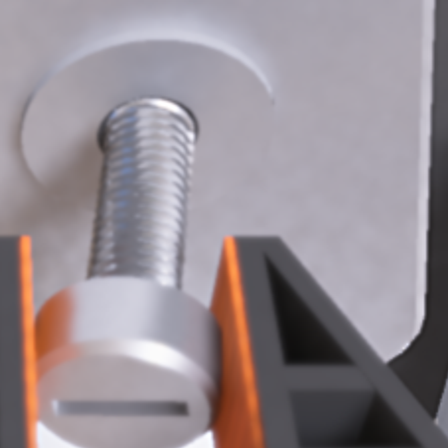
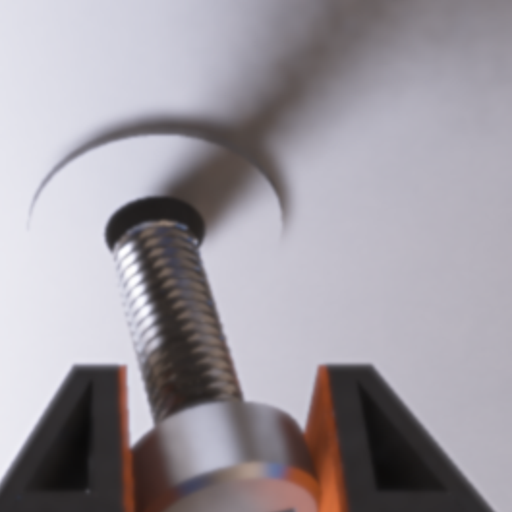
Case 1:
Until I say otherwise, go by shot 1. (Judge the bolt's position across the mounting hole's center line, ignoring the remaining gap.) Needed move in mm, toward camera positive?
-1 mm
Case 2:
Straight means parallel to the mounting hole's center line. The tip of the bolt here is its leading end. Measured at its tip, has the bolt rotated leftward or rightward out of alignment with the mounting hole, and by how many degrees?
Rightward, 9°
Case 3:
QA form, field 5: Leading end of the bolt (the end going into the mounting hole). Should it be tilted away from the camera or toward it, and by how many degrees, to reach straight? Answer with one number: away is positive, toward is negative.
-2°
